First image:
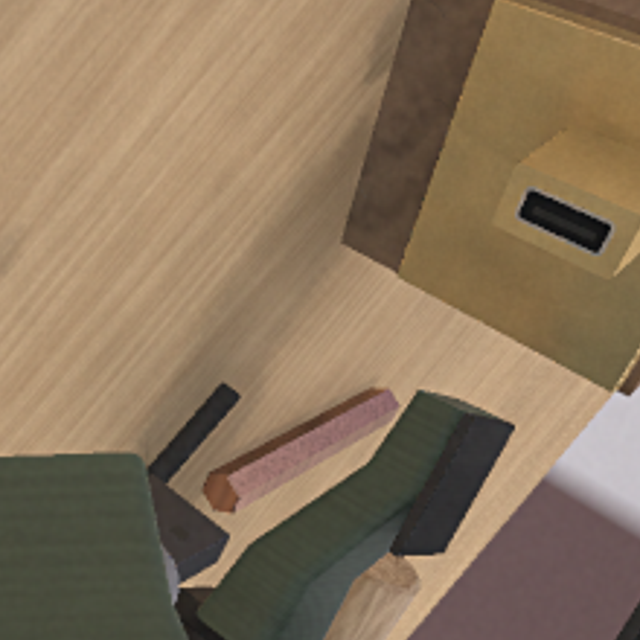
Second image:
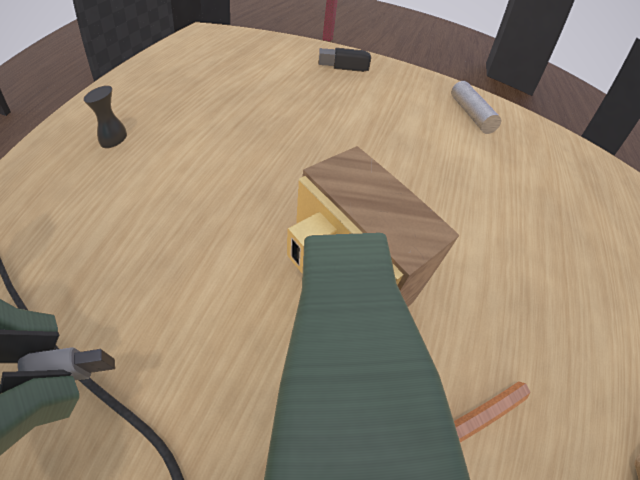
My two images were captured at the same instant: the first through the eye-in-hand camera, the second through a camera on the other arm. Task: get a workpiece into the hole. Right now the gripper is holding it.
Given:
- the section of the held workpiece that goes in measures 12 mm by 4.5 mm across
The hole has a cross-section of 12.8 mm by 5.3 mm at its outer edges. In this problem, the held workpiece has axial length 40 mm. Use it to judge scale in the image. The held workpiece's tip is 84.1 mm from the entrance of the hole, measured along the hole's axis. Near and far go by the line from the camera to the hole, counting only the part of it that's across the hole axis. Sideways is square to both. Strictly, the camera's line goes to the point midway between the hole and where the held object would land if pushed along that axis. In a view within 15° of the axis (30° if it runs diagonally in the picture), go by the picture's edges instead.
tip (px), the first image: (184, 517)
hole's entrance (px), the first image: (563, 220)
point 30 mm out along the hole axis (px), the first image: (451, 312)
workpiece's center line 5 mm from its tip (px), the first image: (158, 530)
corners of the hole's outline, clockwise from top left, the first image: (529, 188), (613, 225), (597, 254), (517, 216)
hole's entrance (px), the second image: (295, 252)
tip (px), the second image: (108, 359)
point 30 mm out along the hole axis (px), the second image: (230, 289)
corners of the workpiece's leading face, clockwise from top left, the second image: (100, 348), (114, 358), (115, 369), (101, 360)
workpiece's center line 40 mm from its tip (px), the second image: (27, 370)
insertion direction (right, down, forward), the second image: [0.79, -0.46, 0.42]
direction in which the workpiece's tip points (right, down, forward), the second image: [0.95, -0.20, 0.25]
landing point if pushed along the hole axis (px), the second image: (294, 251)
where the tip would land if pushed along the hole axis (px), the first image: (560, 214)

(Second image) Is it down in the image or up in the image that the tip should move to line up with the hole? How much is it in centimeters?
down, 0.03 cm

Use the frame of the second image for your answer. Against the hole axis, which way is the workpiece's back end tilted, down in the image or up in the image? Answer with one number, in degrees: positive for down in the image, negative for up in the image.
-18

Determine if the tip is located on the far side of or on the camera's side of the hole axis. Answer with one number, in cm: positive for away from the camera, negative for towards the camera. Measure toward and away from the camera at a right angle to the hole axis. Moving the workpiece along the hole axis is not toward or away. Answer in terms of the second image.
0.10

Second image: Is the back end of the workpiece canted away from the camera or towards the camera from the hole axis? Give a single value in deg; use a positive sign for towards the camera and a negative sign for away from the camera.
-10

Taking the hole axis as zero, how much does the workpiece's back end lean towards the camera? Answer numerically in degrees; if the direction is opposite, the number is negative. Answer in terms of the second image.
-10
